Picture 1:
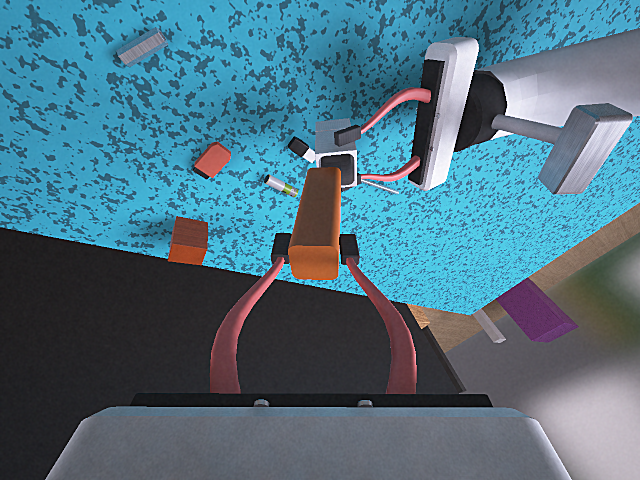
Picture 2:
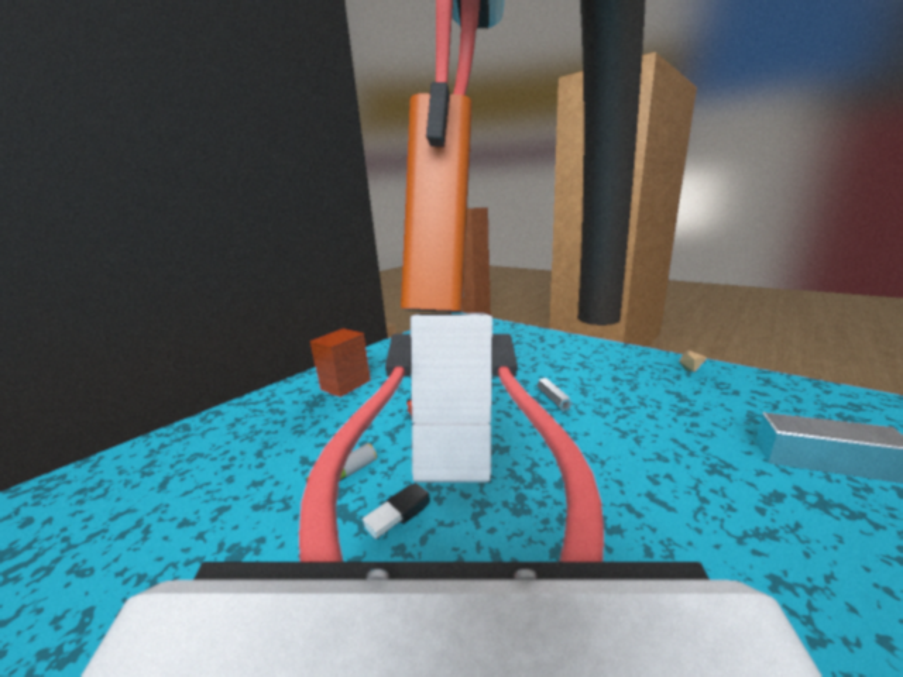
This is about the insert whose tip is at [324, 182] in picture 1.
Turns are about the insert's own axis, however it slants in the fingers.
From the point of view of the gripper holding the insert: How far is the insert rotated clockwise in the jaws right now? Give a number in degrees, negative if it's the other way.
-5

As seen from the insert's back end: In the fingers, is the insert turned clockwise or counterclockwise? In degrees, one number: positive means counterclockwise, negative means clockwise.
5

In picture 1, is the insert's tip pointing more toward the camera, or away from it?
away
